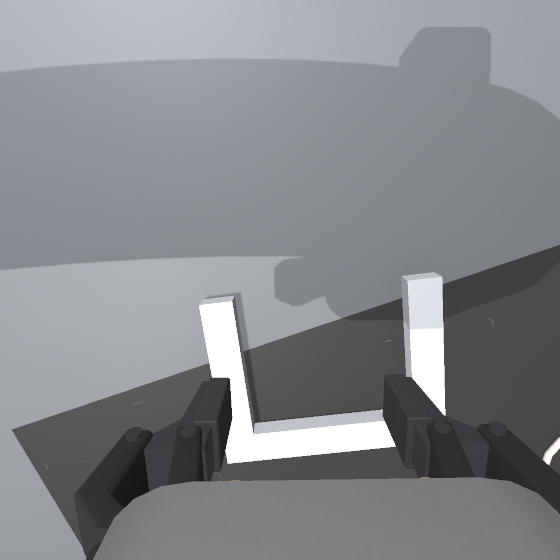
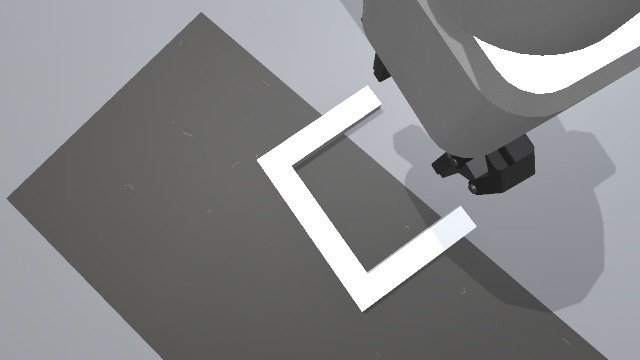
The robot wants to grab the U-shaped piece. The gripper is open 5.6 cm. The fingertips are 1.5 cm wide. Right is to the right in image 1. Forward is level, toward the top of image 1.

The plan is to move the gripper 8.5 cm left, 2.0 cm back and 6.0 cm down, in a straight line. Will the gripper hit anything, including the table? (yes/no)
no

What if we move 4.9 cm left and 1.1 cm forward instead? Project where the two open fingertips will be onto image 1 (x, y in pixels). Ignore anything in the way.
(95, 372) and (249, 369)

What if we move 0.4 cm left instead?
(220, 398) and (371, 395)

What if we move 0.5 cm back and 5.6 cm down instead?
(245, 348) and (354, 346)
